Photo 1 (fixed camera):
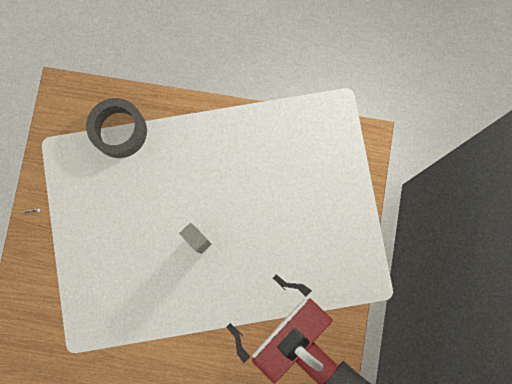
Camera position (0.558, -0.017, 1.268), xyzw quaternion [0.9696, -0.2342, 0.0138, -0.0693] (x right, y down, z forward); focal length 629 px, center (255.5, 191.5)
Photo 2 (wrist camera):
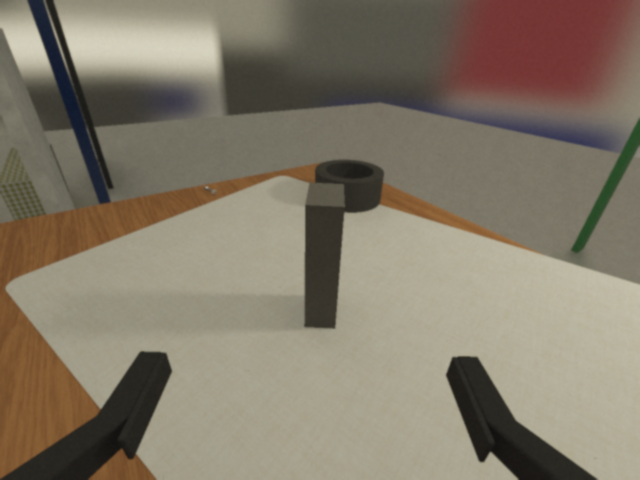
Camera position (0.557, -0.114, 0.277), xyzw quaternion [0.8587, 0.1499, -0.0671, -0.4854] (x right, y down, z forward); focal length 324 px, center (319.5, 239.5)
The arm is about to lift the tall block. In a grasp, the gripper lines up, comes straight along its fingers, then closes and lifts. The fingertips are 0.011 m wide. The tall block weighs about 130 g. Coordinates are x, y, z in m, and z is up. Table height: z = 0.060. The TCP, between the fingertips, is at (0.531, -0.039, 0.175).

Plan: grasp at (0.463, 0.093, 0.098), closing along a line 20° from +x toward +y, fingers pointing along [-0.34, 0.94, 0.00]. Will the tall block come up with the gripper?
Yes.
